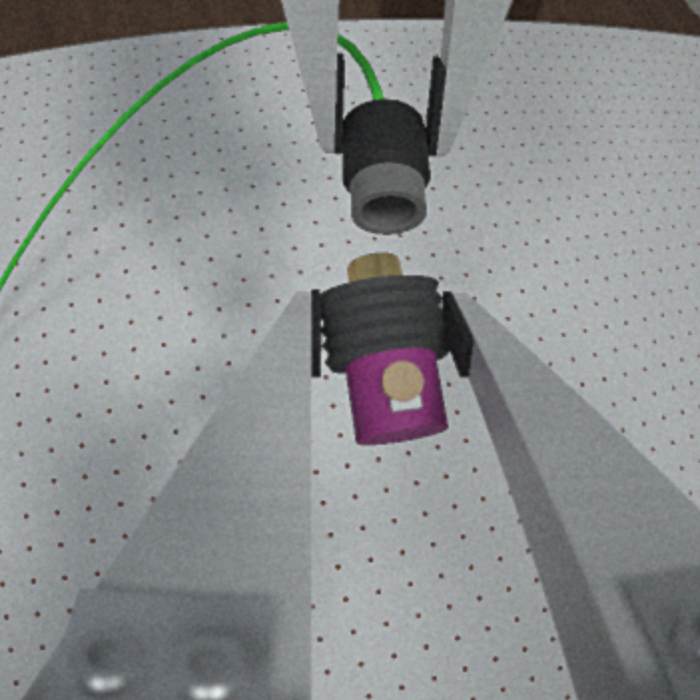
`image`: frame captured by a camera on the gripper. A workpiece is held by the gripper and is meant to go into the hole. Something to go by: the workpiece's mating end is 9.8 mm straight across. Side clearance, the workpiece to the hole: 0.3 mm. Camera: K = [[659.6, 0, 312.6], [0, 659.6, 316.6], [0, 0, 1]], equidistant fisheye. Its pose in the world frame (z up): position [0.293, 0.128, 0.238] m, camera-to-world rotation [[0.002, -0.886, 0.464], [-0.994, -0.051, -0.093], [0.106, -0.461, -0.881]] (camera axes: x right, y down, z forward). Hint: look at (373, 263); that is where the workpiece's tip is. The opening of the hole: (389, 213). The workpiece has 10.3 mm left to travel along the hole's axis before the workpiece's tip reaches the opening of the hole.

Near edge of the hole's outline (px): (388, 197)
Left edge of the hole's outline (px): (361, 215)
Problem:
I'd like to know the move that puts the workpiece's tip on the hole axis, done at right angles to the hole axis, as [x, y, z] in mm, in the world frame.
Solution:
[0.0, -3.3, 1.4]
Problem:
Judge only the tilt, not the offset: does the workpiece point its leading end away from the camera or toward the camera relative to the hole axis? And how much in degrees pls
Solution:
Toward, 8.2°
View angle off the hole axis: 54.8°
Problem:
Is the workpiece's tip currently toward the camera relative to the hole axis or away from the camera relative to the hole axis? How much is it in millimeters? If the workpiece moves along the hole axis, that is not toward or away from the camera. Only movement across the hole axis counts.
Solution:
Away, 0.7 mm
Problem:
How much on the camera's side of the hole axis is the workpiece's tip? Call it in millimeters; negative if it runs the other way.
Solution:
-0.7
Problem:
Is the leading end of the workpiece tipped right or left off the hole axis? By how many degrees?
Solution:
Left, 6.8°
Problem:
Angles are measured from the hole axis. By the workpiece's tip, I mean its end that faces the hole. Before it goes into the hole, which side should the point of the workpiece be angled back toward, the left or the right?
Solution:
It should be angled back toward the right.
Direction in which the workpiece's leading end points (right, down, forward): [-0.13, -0.94, 0.32]
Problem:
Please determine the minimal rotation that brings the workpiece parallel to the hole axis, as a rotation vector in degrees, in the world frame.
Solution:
[0, 6, -8]
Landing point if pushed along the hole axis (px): (370, 216)
